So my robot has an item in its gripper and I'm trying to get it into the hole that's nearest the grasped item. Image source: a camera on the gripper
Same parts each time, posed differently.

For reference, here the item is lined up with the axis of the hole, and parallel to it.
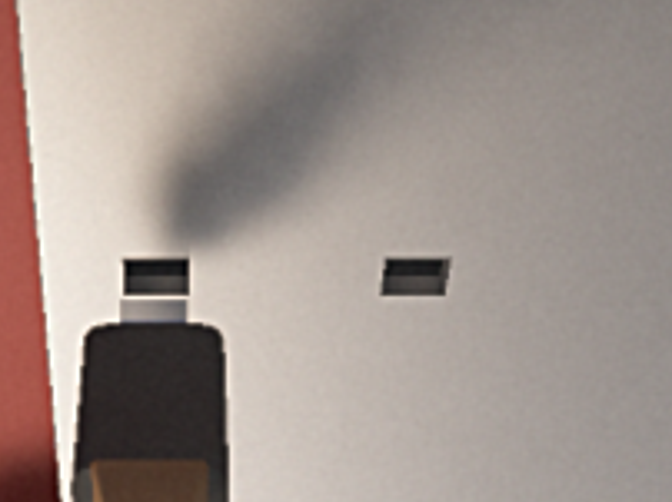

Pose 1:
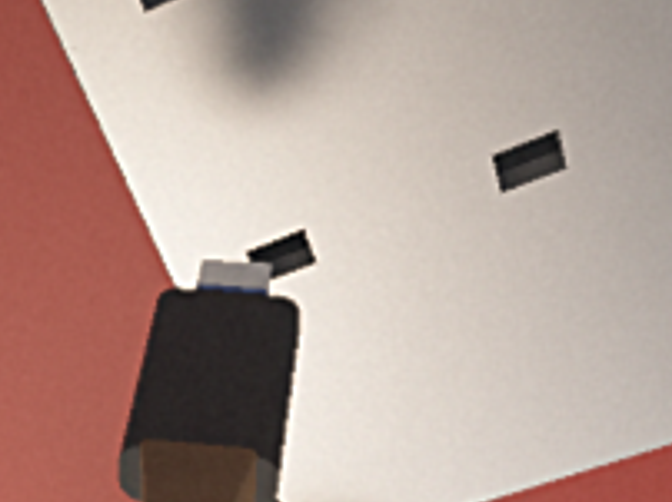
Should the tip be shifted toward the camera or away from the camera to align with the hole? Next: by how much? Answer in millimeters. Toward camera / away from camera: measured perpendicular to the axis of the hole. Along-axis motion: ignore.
9.6 mm away
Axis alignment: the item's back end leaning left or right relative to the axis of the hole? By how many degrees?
8° left

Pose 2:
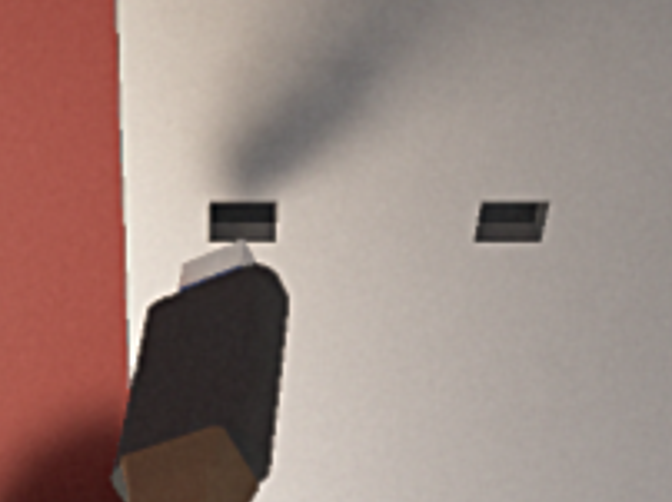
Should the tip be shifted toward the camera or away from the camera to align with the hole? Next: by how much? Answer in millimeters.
0.2 mm toward
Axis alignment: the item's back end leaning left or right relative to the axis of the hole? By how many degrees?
7° left

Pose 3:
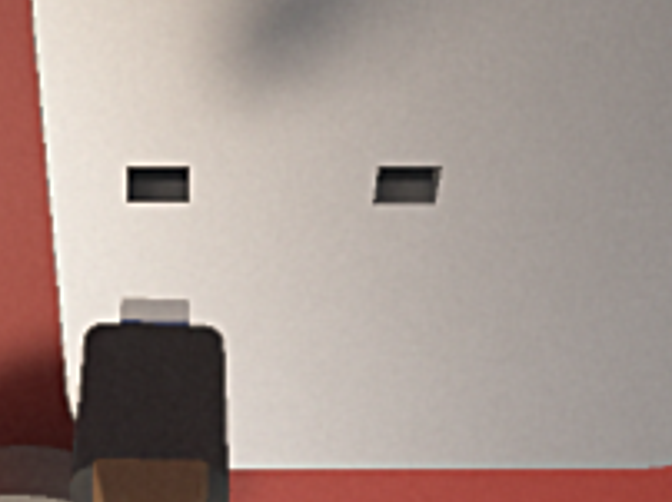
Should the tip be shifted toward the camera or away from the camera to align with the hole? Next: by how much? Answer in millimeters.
1.5 mm toward
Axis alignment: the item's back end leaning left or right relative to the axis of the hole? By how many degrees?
0°

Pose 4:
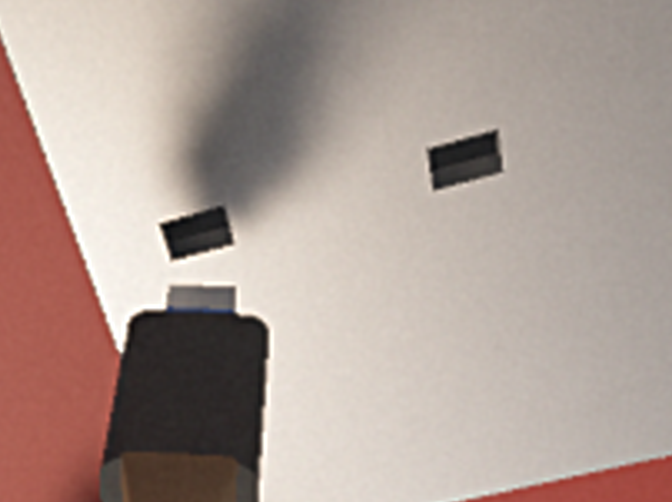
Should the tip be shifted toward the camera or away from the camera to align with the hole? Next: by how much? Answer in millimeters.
4.2 mm toward
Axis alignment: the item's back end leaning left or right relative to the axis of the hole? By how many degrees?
5° left

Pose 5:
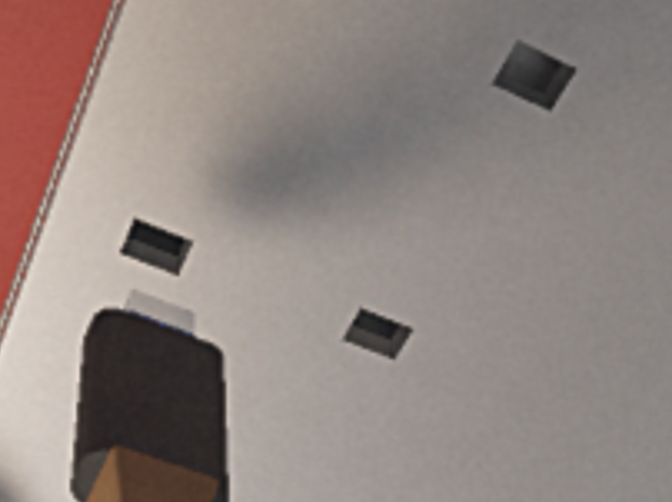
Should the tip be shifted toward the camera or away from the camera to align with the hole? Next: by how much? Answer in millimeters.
0.0 mm
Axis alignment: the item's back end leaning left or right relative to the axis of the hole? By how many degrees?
0°

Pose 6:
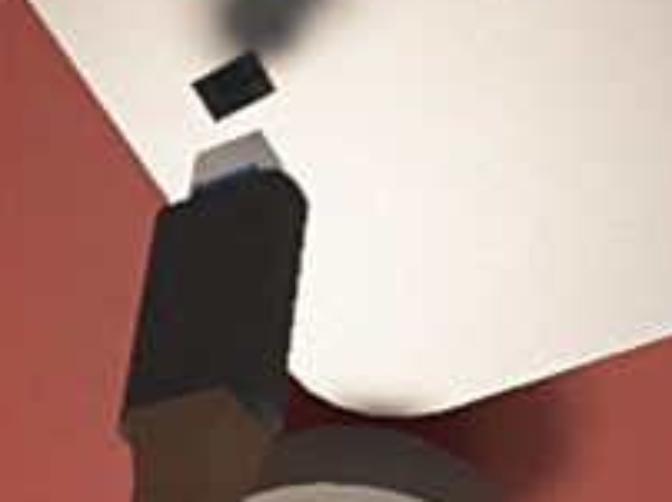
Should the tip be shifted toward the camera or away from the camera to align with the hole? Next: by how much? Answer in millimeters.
1.7 mm toward
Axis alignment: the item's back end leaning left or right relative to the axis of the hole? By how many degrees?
6° right

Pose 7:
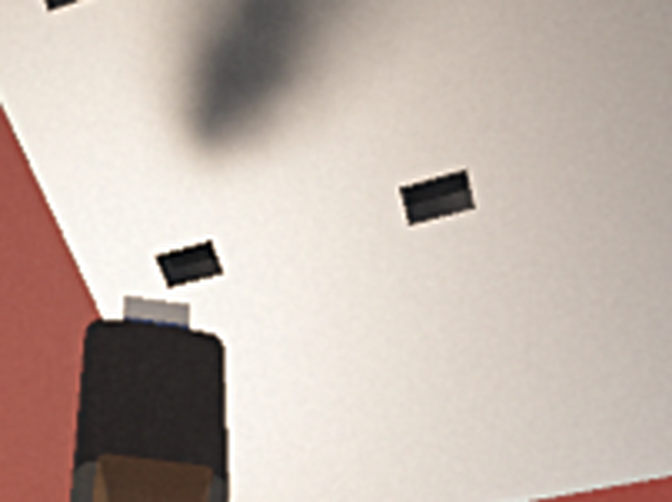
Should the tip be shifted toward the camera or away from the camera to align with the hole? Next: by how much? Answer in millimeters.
3.4 mm away
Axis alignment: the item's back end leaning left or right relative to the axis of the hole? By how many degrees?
7° right
